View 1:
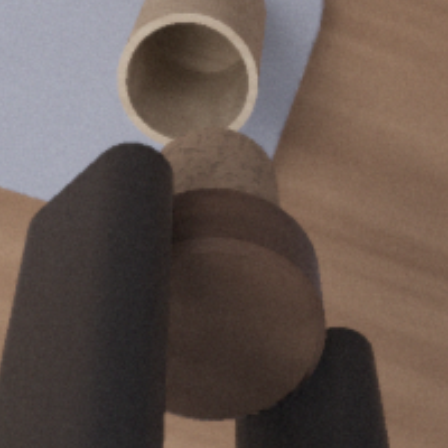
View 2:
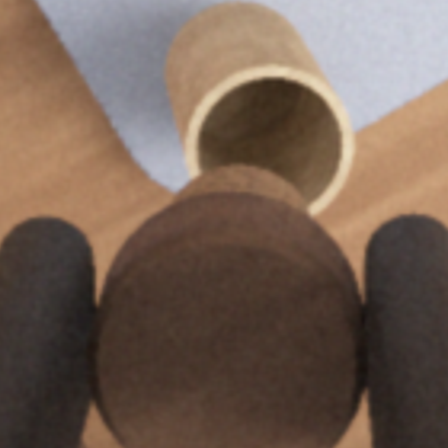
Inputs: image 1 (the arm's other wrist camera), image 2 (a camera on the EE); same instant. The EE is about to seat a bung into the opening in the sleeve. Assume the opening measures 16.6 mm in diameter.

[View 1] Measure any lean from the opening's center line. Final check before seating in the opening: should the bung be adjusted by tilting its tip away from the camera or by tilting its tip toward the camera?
It should be adjusted by tilting its tip 6° away from the camera.
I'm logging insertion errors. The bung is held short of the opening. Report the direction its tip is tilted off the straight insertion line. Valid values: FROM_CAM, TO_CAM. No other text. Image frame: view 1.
TO_CAM
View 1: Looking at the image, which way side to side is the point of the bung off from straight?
Left
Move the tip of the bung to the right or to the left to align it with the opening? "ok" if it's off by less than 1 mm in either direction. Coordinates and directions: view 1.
Left
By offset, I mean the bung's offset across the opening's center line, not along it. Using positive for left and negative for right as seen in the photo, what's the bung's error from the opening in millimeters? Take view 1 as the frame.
-6 mm
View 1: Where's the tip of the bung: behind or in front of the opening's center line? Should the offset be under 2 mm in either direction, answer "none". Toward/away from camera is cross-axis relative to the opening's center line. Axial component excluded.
Behind
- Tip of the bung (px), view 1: [212, 185]
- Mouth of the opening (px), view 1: [187, 83]
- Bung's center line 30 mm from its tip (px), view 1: [213, 330]
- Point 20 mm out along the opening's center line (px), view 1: [173, 135]
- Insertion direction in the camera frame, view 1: [0.07, -0.48, 0.87]
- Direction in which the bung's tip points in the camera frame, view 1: [0.00, -0.59, 0.81]
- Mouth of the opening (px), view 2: [269, 148]
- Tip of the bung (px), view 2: [238, 240]
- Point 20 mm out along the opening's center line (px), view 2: [294, 206]
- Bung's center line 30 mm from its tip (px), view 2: [227, 359]
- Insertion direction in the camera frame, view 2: [-0.12, -0.21, 0.97]
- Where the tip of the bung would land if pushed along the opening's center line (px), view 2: [213, 159]
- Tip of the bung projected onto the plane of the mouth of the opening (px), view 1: [225, 111]
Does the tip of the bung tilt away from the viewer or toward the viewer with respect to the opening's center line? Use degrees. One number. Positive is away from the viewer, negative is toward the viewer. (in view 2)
+4
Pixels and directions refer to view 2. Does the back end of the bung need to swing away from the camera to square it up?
Yes
